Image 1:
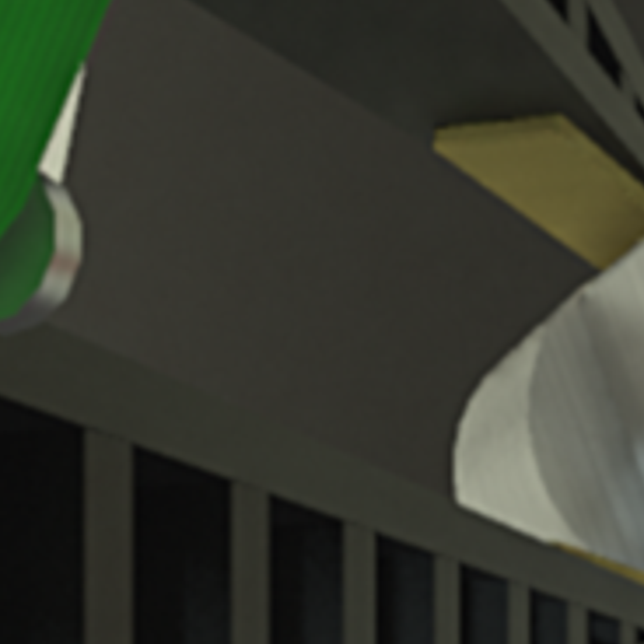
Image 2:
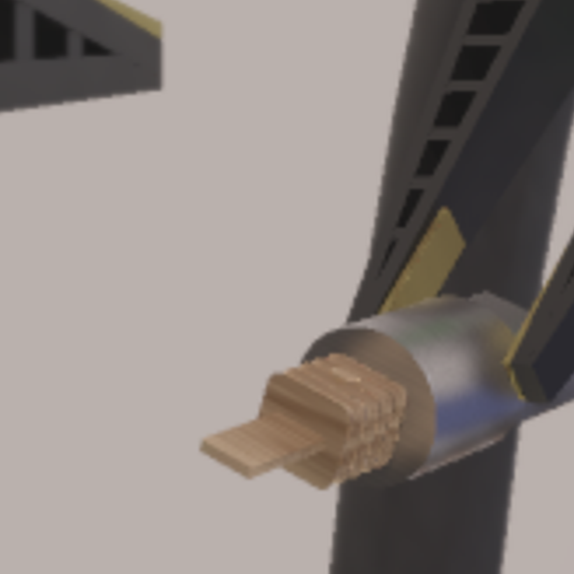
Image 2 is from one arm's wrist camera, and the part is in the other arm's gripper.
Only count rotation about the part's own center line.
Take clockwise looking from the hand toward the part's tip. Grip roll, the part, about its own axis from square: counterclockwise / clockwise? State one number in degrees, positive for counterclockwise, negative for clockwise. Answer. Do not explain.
22
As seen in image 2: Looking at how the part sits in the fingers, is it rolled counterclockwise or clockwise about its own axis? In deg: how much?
clockwise, 22°
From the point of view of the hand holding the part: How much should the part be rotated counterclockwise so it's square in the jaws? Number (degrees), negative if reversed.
-22
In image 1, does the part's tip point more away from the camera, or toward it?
away
